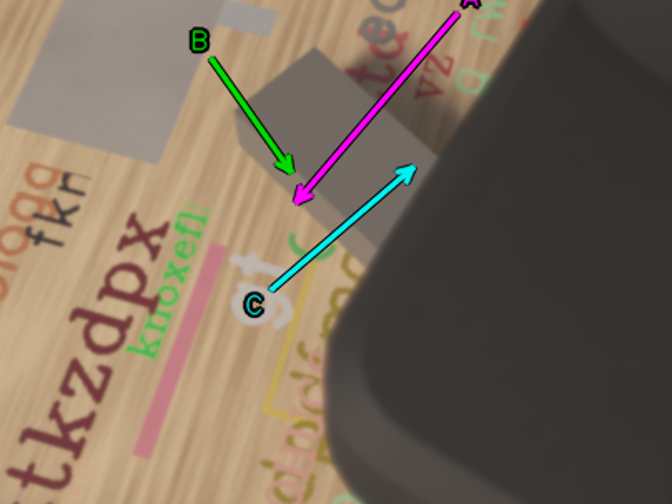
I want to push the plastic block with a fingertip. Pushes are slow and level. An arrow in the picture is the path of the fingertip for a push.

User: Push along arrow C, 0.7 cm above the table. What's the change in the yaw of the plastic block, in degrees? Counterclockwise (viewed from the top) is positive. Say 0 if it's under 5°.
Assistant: 51
